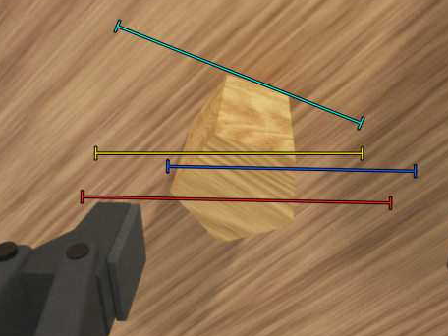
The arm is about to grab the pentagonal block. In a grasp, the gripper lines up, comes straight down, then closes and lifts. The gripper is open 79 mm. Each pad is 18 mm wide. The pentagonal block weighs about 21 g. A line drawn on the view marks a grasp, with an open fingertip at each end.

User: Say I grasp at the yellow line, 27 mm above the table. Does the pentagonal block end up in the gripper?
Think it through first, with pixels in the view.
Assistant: Open fingertips: (95, 153) and (362, 153)
Way in: clear.
The fingers overlap it by 16 mm from their tips.
Width at the pads: 32 mm
Once gripped, the pads press on it head-on.
Weight: about 21 g
Center of mass: (242, 151), 3 mm horizontally from the middle of where it's gripped
The pads can hold that.
Answer: Yes
